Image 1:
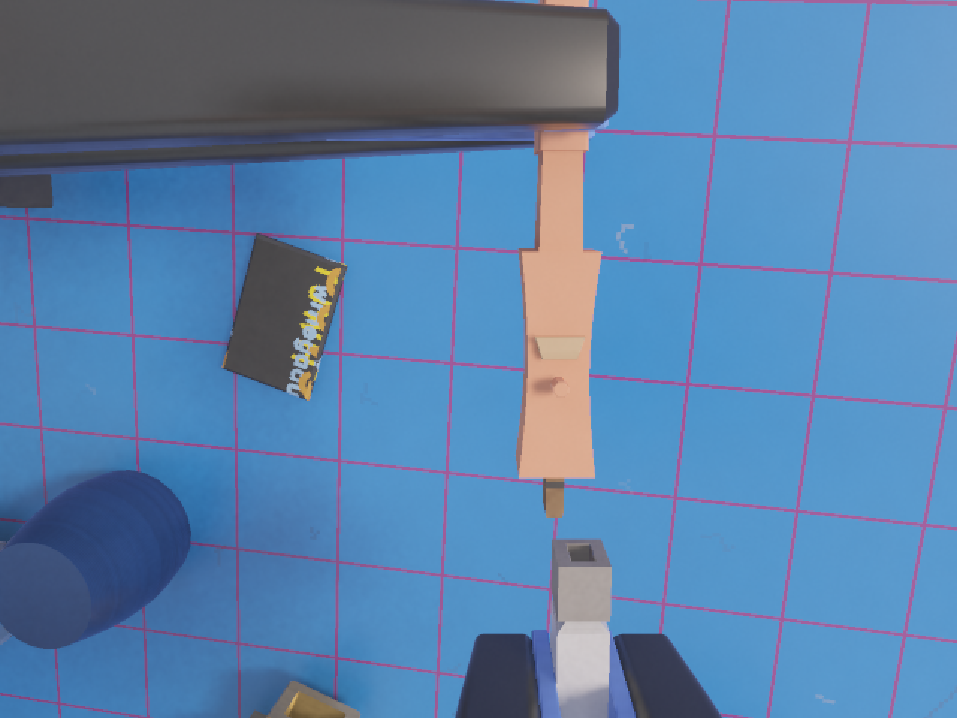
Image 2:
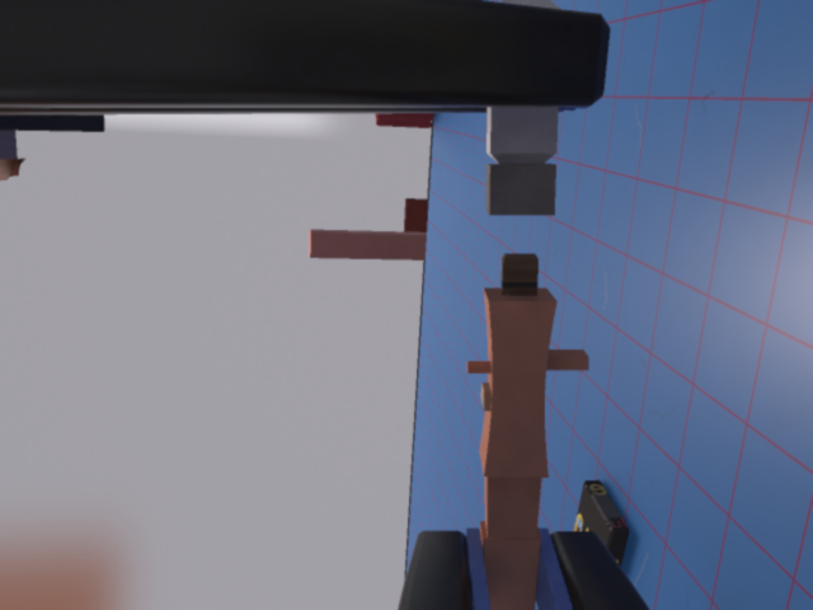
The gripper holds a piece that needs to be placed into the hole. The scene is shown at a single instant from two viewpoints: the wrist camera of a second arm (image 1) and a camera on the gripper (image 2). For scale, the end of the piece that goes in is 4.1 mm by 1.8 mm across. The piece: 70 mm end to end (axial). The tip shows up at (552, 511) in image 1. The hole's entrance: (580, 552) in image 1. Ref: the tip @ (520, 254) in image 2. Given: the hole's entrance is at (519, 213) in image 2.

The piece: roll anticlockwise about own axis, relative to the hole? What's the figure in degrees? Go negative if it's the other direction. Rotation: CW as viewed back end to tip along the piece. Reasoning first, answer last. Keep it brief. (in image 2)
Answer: Across its tip, its midline runs from (504, 254) to (535, 254)
Matched to the hole, that would run from (504, 254) to (535, 254)
So it's rolled about 0°
Answer: 0
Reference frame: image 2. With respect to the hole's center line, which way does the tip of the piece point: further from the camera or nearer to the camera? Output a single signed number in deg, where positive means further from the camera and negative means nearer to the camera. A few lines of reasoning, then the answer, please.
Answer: Tip at (520, 254)
30 mm back along its center line: (511, 486)
If it were straight, that would be at (514, 487)
The difference has a component of 0.4 px further from the camera
At about 3.63 px/mm, that's 0.4 / 3.63 = 0.1 mm
Its back end leans asin(0.1 / 30) = 0° that way
Answer: 0
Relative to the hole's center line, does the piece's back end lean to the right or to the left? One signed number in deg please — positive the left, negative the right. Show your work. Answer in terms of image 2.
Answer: Tip at (520, 254)
30 mm back along its center line: (511, 486)
If it were straight, that would be at (514, 487)
The difference has a component of 2.8 px to the left
At about 7.92 px/mm, that's 2.8 / 7.92 = 0.4 mm
Its back end leans asin(0.4 / 30) = 1° that way, so its tip points to the right
Answer: +1
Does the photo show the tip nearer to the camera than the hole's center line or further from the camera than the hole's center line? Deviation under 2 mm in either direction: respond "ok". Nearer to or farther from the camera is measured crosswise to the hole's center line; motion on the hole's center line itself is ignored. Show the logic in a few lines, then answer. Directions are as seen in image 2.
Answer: Image 2: tip at (520, 254), hole at (519, 213)
Image 1: tip at (552, 511), hole at (580, 552)
Let g be the gap along the axis, d the offset away from image 2's camera, and s the offset to the right in image 2
s ≈ 0.2 mm
In image 2 it looks 4.8 mm out along the axis: 1.0 g - 0.1 d = 4.8
In image 1 it looks -3.0 mm across the axis (right is positive): 0.97 d - 0.25 s = -3.0
Solving: g = 4.5 mm, d = -3.0 mm
Answer: Nearer
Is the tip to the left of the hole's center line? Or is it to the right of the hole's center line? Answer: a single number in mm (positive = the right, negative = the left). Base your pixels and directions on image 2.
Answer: +0.2
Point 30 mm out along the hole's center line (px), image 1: (586, 264)
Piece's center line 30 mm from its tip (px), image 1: (558, 217)
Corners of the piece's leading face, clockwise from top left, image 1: (543, 505), (558, 505), (562, 517), (546, 517)
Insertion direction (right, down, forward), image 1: [0.00, 0.99, 0.16]
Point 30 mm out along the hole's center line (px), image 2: (513, 444)
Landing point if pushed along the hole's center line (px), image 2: (521, 215)
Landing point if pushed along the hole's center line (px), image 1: (552, 553)
